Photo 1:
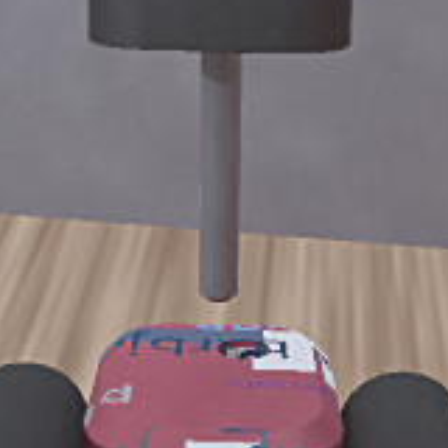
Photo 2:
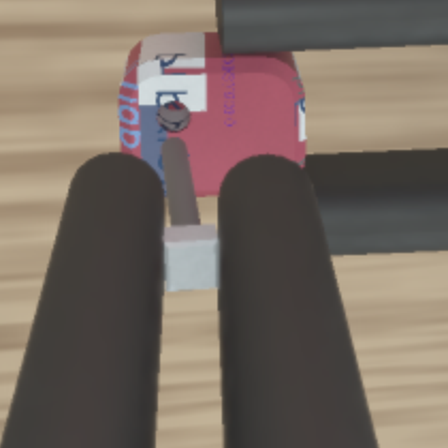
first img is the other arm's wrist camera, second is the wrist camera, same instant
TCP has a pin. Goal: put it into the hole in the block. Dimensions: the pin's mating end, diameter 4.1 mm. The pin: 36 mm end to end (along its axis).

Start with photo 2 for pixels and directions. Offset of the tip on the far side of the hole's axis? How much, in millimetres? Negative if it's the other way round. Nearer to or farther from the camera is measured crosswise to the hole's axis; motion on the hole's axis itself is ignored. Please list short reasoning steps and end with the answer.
Photo 2: tip at (173, 147), hole at (173, 116)
Photo 1: tip at (218, 297), hole at (244, 349)
Let g be the gap along the axis, d the offset away from photo 2's camera, and s the offset to the right in photo 2
s ≈ 0.2 mm
In photo 2 it looks 4.7 mm out along the axis: 0.38 g + 0.93 d = 4.7
In photo 1 it looks 5.2 mm out along the axis: 0.93 g + 0.02 d - 0.36 s = 5.2
Solving: g = 5.6 mm, d = 2.8 mm
Answer: +2.8

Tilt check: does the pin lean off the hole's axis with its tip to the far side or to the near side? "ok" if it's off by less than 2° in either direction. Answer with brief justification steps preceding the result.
If it were straight, the pin would be seen about 24° from end-on
It's seen about 24° from end-on
Its rear end leans 24 - 24 = 0°
Answer: ok

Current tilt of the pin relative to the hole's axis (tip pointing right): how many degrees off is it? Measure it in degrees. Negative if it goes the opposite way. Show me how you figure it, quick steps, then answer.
Tip at (173, 147)
30 mm back along its center line: (188, 243)
If it were straight, that would be at (168, 243)
The difference has a component of 19.8 px right
At about 7.73 px/mm, that's 19.8 / 7.73 = 2.6 mm
Its rear end leans asin(2.6 / 30) = 5° that way, so its tip points left
Answer: -5
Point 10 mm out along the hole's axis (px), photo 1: (246, 257)
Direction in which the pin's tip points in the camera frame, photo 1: [-0.01, 0.96, 0.28]
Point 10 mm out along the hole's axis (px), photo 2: (172, 141)
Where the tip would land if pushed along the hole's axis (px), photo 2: (174, 133)
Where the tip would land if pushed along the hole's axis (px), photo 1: (217, 348)
